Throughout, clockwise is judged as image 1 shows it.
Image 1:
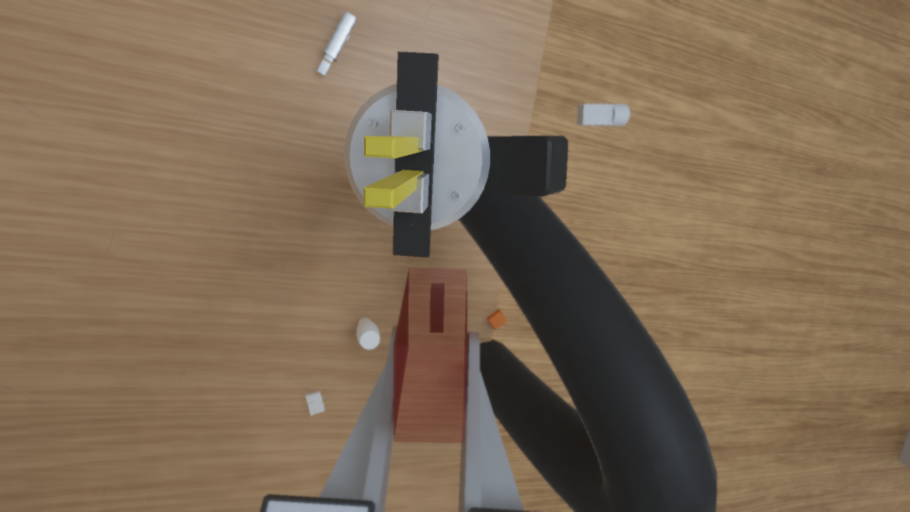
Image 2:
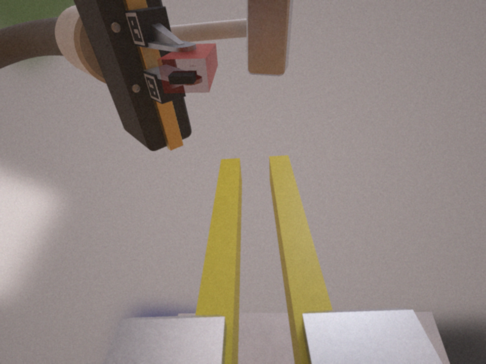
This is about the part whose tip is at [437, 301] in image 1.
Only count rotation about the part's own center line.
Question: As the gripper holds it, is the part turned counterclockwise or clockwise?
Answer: counterclockwise
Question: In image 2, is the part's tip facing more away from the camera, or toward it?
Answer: toward
